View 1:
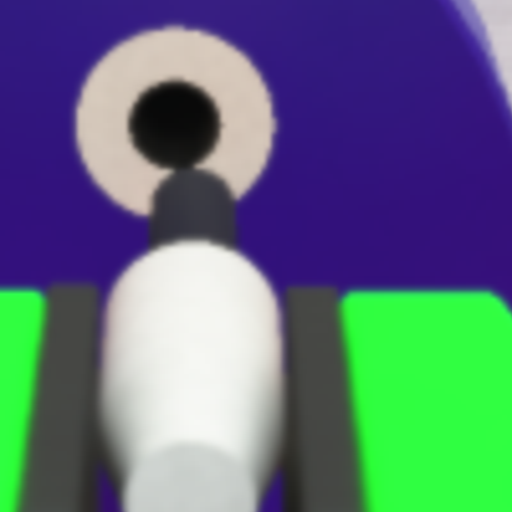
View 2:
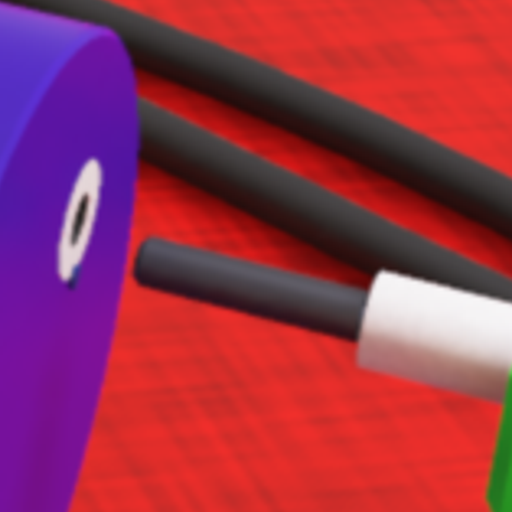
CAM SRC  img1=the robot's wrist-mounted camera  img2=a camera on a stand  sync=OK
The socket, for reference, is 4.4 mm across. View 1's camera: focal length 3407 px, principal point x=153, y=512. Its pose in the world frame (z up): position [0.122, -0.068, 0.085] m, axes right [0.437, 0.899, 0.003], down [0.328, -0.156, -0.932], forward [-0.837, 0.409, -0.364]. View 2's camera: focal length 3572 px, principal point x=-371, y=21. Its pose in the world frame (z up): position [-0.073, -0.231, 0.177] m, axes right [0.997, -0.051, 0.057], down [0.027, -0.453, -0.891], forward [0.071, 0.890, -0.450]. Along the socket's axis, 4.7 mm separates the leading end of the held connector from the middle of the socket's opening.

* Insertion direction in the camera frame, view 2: [-0.91, -0.23, 0.34]
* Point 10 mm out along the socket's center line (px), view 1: x=173, y=182
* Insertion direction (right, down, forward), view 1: [0.01, -0.36, 0.93]
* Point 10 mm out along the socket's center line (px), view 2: x=206, y=252
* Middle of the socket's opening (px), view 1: x=174, y=125
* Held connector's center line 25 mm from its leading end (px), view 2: x=463, y=344
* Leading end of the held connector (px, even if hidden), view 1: x=193, y=205
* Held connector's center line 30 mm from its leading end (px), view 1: x=191, y=424
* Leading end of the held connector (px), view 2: x=137, y=259

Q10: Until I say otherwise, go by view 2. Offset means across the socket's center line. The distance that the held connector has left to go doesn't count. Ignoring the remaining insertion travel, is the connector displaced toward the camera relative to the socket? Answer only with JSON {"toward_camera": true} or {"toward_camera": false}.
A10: {"toward_camera": false}

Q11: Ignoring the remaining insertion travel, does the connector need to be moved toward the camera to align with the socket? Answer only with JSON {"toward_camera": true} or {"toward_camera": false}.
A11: {"toward_camera": true}
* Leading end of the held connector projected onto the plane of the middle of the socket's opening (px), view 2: x=78, y=243
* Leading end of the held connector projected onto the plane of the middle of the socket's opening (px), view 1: x=193, y=178
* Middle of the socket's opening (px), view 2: x=79, y=219

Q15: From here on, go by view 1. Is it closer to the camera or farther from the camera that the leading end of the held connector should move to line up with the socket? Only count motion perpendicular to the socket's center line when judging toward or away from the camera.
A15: Closer
